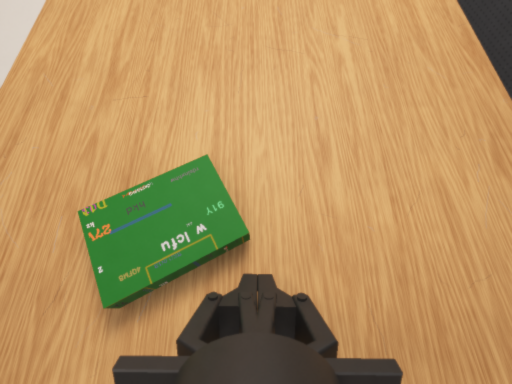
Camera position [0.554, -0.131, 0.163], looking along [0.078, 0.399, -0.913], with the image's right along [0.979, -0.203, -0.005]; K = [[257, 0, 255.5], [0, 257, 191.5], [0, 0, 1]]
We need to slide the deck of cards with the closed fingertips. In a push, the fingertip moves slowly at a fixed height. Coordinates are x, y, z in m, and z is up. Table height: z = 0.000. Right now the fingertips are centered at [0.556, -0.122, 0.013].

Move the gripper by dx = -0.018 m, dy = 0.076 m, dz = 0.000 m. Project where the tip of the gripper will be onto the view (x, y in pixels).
[207, 173]

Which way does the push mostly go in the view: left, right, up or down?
up

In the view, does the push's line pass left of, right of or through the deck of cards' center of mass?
Right of it

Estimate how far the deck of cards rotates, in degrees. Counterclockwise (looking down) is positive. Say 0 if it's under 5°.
52

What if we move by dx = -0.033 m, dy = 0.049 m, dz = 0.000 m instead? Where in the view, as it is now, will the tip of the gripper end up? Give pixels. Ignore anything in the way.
[188, 217]

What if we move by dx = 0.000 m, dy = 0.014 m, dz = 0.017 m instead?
[251, 257]
